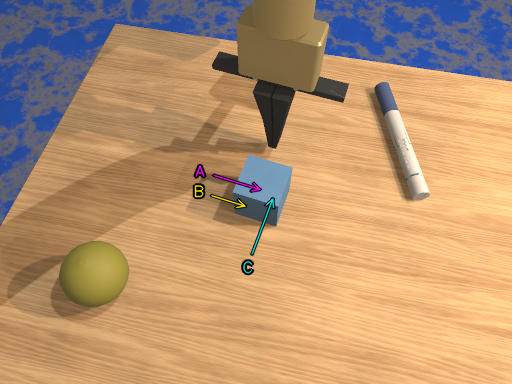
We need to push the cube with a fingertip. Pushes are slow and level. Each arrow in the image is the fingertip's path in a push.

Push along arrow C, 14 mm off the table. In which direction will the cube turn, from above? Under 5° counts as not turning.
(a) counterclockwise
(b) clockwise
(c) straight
a

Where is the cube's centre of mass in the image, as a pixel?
(262, 191)
